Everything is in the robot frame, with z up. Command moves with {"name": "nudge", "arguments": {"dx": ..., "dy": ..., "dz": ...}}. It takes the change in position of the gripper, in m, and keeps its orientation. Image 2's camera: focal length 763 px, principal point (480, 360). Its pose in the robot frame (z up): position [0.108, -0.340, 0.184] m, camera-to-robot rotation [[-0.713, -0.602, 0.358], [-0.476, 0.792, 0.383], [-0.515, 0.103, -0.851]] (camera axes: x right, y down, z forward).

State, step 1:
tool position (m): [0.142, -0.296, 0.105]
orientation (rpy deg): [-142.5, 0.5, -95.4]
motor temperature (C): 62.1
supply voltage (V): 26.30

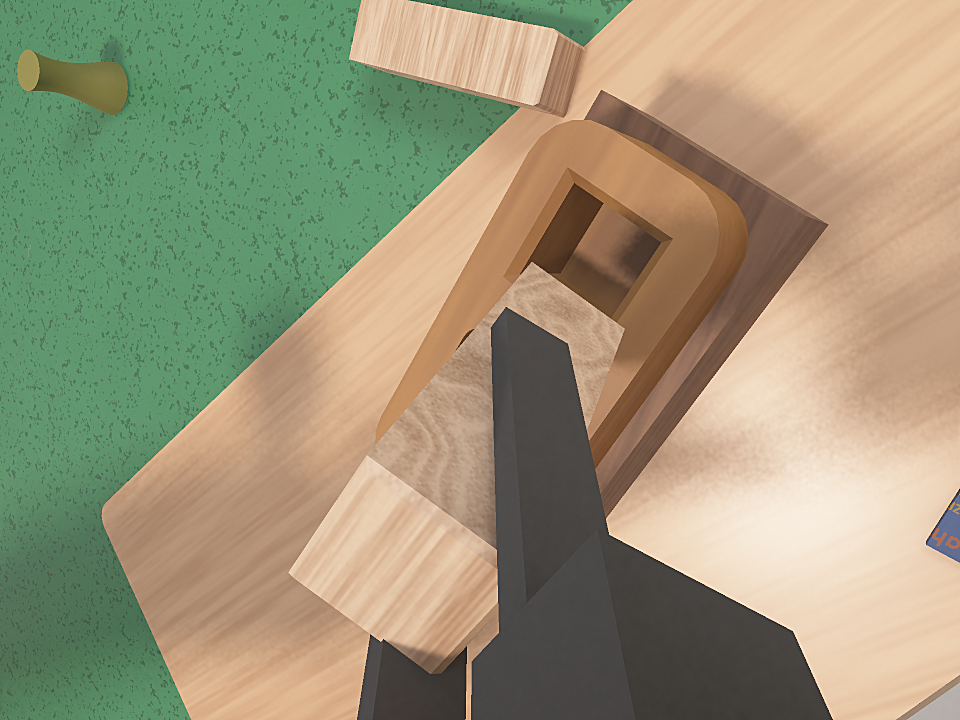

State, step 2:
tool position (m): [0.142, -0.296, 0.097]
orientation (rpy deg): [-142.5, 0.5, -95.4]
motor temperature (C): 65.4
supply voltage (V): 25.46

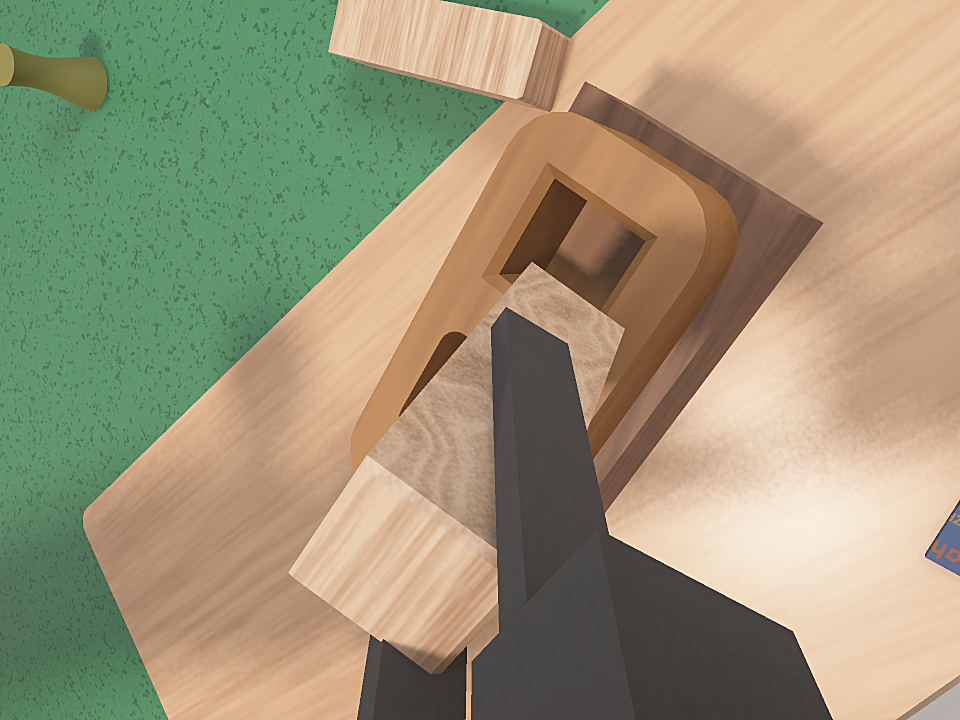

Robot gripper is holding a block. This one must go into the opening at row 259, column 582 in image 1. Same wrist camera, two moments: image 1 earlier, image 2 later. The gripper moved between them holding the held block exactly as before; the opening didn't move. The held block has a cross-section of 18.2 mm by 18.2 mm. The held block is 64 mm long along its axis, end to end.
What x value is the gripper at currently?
0.142 m
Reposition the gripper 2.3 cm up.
{"name": "nudge", "arguments": {"dx": 0.000, "dy": 0.000, "dz": 0.023}}
